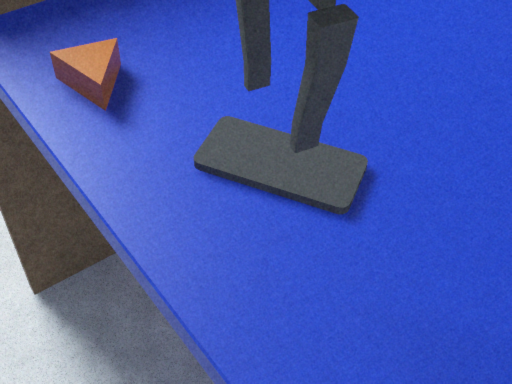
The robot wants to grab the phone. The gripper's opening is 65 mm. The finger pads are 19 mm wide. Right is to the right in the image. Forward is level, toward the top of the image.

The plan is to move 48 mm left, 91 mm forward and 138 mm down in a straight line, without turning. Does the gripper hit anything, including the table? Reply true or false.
true
